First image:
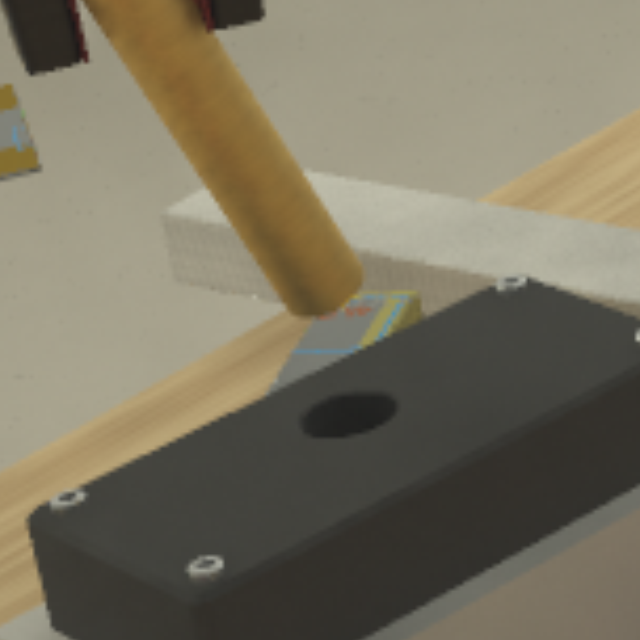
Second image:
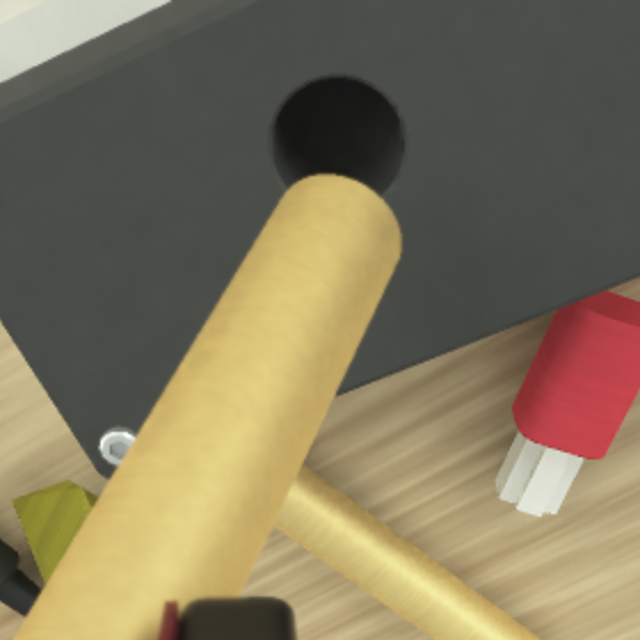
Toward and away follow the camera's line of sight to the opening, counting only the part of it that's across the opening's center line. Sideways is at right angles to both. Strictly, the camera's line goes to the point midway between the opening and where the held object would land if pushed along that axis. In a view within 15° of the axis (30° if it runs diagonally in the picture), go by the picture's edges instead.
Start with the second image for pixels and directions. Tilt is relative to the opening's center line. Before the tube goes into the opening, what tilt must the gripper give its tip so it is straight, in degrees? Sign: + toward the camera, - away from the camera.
-14°
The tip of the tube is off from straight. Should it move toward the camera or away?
away
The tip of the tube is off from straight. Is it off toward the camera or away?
toward
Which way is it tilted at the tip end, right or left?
right
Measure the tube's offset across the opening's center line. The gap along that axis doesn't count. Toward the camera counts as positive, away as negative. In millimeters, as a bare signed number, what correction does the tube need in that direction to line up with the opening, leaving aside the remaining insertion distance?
1.4
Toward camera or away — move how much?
1.4 mm toward the camera.
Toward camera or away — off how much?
1.4 mm away from the camera.
